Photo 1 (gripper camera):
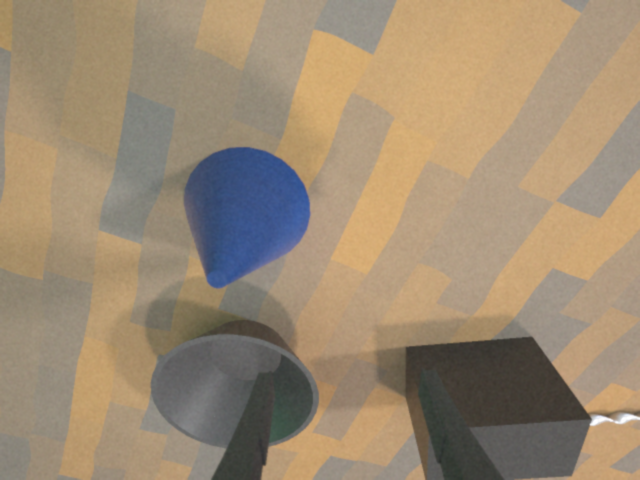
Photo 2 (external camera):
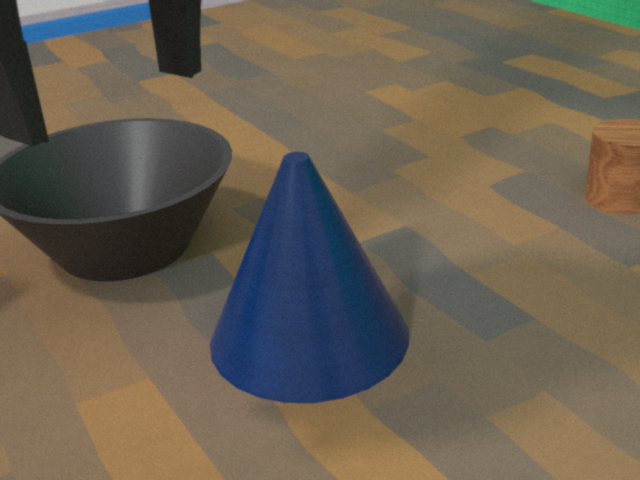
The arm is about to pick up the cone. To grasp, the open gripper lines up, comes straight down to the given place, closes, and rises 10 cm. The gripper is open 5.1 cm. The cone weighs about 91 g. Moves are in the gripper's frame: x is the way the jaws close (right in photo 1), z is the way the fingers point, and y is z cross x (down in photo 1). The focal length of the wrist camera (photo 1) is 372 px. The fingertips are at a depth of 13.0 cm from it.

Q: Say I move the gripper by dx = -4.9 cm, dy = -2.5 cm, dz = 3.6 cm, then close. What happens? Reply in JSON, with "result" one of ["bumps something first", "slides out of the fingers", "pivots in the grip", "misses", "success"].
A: {"result": "success"}

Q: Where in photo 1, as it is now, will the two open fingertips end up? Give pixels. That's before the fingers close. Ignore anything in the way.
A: (158, 270) and (283, 268)

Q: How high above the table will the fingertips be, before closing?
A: 6.4 cm
